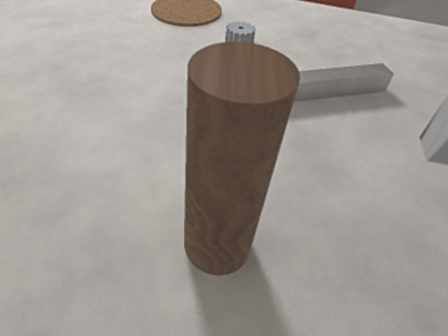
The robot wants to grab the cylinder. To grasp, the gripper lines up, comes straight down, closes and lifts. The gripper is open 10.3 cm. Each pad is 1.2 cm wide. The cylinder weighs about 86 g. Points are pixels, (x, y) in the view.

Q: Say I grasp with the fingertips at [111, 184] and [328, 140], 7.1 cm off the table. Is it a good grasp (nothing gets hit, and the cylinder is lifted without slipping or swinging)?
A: Yes
